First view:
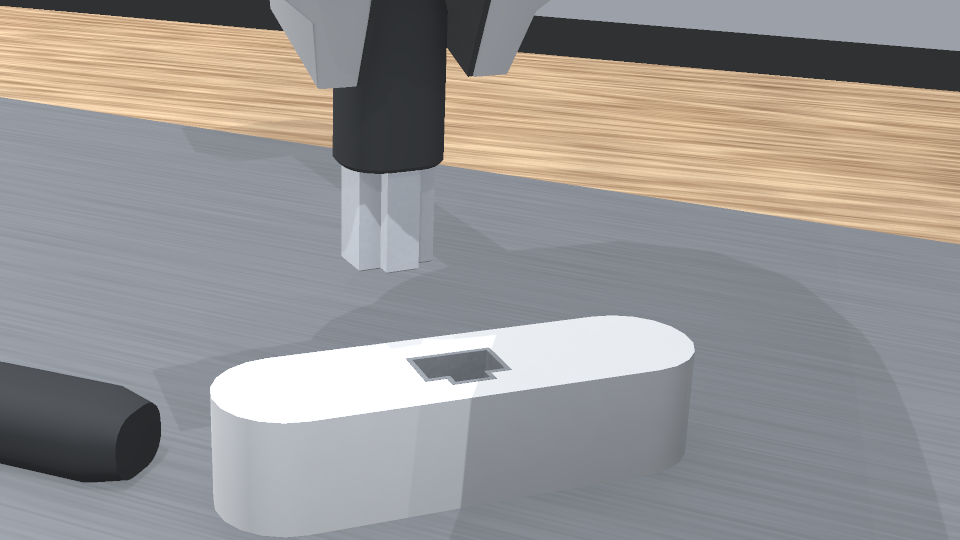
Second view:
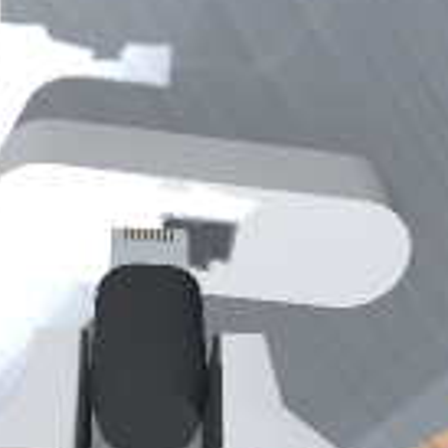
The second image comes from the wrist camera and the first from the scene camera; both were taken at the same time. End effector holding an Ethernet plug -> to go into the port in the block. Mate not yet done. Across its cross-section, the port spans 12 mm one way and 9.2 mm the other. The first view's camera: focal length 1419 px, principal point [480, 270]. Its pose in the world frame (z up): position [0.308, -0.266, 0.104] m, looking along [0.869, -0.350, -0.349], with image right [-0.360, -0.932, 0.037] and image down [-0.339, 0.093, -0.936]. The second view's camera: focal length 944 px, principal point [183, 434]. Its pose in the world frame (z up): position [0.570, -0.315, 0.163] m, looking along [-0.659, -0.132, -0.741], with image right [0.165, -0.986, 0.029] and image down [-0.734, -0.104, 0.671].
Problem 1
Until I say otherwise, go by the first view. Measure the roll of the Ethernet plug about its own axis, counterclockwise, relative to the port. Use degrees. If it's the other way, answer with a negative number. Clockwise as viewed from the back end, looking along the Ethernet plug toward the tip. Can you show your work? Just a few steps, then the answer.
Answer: Across its tip, its midline runs from [349, 264] to [422, 254]
Matched to the port, that would run from [348, 263] to [424, 255]
So it's rolled about 5° counterclockwise
Answer: 5
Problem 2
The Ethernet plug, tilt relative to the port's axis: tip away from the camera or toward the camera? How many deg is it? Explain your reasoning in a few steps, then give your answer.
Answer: Tip at [386, 259]
30 mm back along its center line: [389, 56]
If it were straight, that would be at [390, 56]
The difference has a component of 0.1 px away from the camera
At about 1.53 px/mm, that's 0.1 / 1.53 = 0.1 mm
Its back end leans asin(0.1 / 30) = 0° that way
Answer: 0 degrees
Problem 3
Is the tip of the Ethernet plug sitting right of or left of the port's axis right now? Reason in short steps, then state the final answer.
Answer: Tip at [386, 259], port at [458, 364]
Gap along the axis ≈ 15.2 mm
Pushed straight in, it lands at [385, 355]
Its miss has a component of 73.1 px left
Scale that way ≈ 6.73 px/mm
Offset = 73.1 / 6.73 = 10.9 mm
Answer: left
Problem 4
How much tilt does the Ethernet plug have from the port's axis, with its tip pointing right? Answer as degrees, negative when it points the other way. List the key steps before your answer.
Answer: Tip at [386, 259]
30 mm back along its center line: [389, 56]
If it were straight, that would be at [390, 56]
The difference has a component of 0.1 px left
At about 7.24 px/mm, that's 0.1 / 7.24 = 0.0 mm
Its back end leans asin(0.0 / 30) = 0° that way
Answer: 0
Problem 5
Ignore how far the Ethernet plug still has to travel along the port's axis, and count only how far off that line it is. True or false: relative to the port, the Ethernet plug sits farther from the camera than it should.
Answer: True
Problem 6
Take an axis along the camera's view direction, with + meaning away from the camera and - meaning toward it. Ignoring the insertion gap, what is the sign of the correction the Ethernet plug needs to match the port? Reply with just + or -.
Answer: -
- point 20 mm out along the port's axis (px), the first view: [462, 236]
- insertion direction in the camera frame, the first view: [-0.04, 0.94, 0.35]
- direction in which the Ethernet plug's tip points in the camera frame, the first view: [-0.04, 0.94, 0.35]
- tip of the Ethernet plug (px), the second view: [148, 246]
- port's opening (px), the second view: [196, 238]
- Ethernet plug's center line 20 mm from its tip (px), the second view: [148, 320]
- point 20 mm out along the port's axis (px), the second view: [201, 303]
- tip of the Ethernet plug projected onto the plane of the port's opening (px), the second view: [148, 199]
